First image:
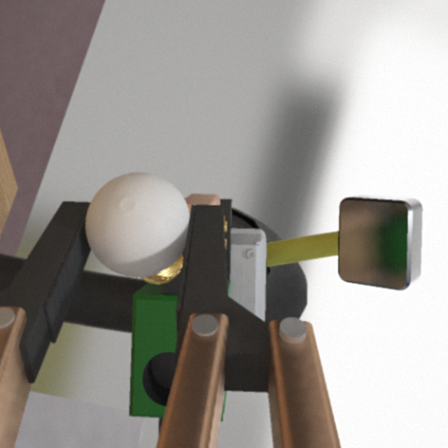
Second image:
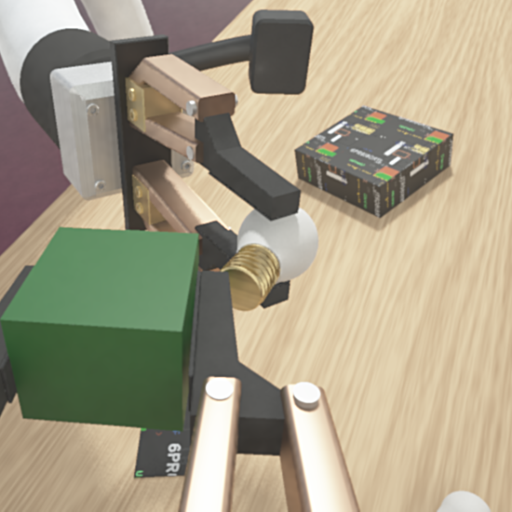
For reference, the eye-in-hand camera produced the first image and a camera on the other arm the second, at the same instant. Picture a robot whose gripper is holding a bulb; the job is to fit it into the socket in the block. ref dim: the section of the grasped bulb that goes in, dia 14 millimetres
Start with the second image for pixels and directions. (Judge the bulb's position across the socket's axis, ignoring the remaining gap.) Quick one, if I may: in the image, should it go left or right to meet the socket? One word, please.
left
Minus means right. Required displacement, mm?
33.3 mm
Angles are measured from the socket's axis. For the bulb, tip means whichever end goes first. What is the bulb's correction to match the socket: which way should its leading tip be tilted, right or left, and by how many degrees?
Right, 23 degrees
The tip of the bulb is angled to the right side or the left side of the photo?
It is angled to the left side.
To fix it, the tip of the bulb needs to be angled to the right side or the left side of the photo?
It needs to be angled to the right side.
